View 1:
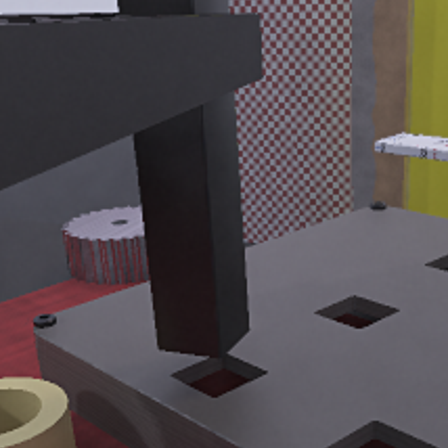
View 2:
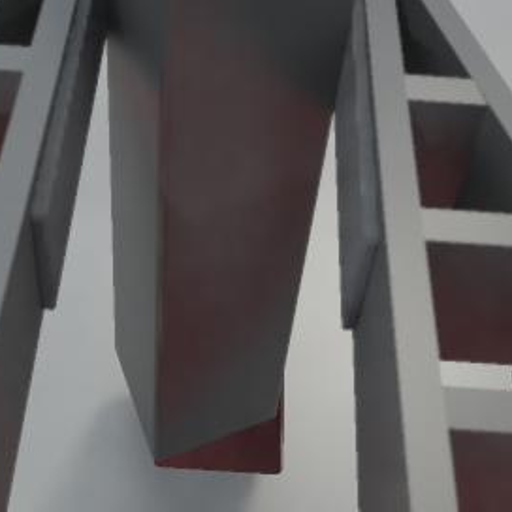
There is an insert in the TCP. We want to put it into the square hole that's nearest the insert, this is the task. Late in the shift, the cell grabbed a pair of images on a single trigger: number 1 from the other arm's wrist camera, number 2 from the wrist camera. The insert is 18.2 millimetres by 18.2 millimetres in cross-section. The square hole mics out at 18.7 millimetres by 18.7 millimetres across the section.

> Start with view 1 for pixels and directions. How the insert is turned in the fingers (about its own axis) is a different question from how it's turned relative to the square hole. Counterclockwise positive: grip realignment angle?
-24°
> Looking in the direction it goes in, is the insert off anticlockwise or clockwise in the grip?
anticlockwise
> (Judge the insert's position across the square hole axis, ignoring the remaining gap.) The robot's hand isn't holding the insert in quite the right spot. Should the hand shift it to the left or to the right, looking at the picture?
It should shift it to the right.
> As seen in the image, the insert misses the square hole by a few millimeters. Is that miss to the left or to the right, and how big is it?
To the left, 2.9 mm
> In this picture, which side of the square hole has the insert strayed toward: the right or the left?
It has strayed toward the left.
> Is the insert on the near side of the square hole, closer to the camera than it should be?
No
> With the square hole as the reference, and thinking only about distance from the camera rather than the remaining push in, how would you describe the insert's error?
Further from the camera than the target
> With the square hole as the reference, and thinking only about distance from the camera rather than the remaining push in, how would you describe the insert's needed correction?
Closer to the camera
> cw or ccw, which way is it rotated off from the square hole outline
ccw
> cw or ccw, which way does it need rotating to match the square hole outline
cw
